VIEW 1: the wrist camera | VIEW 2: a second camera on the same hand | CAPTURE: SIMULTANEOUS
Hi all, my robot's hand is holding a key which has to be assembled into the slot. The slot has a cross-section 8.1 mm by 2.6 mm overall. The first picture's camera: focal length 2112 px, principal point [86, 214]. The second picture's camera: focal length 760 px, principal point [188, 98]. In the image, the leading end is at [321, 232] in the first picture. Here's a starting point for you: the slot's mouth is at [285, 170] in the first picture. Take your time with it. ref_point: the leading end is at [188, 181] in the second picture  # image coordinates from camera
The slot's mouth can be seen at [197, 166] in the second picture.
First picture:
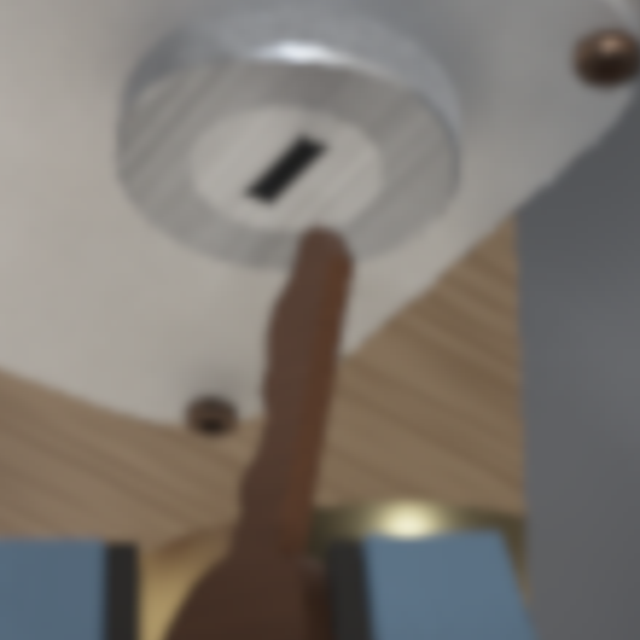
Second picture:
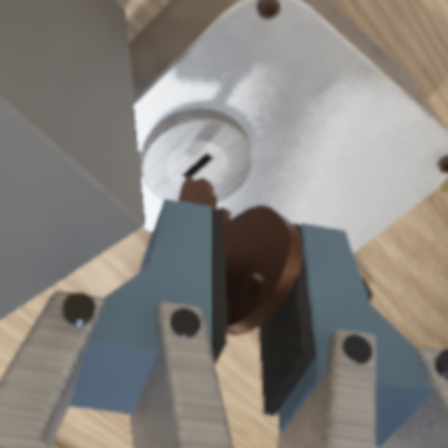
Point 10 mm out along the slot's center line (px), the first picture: [280, 283]
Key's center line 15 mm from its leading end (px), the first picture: [284, 435]
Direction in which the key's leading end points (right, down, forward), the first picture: [0.21, -0.90, 0.39]
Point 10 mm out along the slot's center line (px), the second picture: [203, 195]
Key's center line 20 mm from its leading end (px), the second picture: [219, 227]
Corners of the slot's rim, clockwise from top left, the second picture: [180, 174], [206, 151], [214, 157], [189, 180]
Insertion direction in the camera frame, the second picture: [-0.11, -0.54, 0.83]
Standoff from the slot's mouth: 6 mm
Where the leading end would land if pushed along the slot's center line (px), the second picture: [185, 165]
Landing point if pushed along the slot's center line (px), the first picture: [324, 171]
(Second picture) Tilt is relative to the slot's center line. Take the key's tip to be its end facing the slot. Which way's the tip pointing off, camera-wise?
Away from the camera.
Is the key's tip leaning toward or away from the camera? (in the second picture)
It's leaning away from the camera.
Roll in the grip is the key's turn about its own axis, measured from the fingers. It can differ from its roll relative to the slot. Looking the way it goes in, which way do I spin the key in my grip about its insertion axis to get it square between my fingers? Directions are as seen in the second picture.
Counterclockwise
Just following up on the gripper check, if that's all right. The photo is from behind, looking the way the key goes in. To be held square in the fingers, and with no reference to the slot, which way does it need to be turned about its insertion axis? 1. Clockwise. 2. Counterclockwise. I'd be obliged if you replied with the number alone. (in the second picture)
2
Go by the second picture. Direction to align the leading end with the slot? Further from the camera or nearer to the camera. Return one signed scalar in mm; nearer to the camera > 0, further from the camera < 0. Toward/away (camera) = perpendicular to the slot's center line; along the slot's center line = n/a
-1
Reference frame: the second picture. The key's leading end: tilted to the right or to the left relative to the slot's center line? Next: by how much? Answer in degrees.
12° left
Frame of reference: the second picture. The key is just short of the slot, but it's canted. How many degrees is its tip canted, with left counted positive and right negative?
+12°
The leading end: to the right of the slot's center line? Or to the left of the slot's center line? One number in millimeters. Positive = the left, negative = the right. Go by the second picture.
3
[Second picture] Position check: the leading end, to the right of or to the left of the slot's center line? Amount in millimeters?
3 mm left
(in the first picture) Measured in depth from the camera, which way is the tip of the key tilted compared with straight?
Toward the camera
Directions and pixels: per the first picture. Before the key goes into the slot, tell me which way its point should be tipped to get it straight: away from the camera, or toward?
Away
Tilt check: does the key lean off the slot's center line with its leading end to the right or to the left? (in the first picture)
Right
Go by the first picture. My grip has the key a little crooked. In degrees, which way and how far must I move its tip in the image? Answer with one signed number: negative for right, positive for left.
7°
